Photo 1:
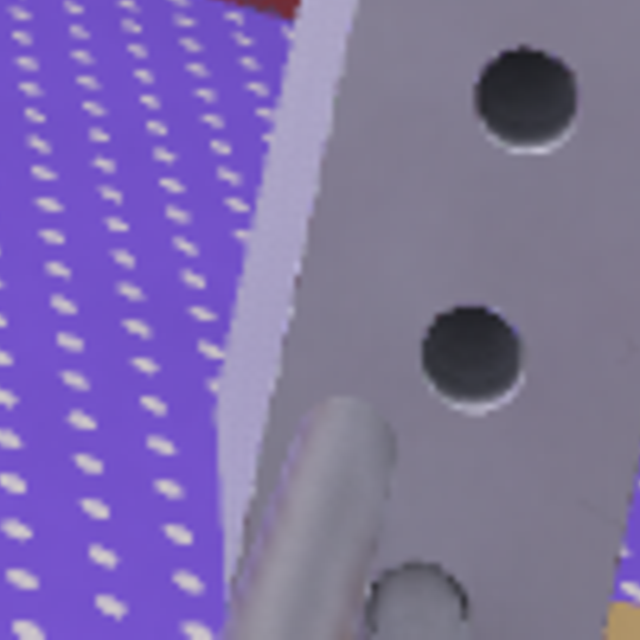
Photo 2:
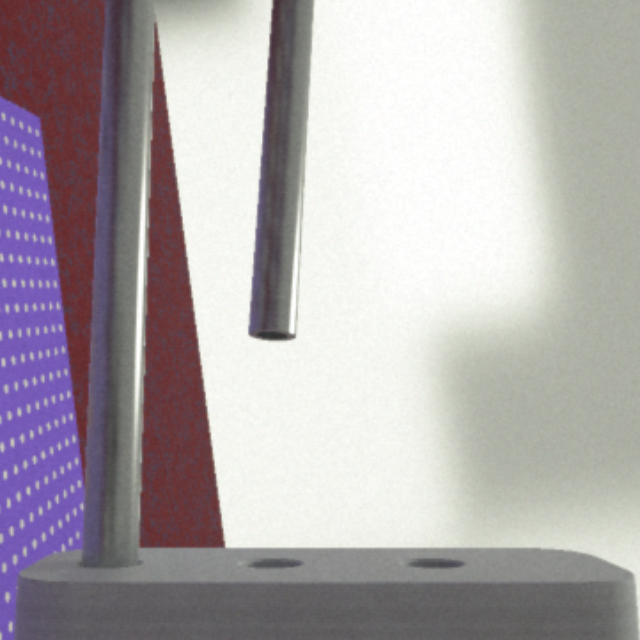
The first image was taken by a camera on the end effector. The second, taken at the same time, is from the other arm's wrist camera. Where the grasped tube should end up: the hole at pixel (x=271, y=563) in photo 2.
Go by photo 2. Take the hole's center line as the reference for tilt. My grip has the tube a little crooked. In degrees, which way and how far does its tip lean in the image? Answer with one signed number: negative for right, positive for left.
3°
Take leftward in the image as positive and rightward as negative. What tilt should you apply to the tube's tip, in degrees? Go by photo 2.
-3°
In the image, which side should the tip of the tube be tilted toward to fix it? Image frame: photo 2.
Right
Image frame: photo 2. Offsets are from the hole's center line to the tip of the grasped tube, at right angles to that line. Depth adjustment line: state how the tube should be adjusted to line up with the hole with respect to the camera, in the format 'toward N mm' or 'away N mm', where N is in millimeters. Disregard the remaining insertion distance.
toward 10 mm
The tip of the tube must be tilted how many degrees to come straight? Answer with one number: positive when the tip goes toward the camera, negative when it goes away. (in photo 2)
-9°
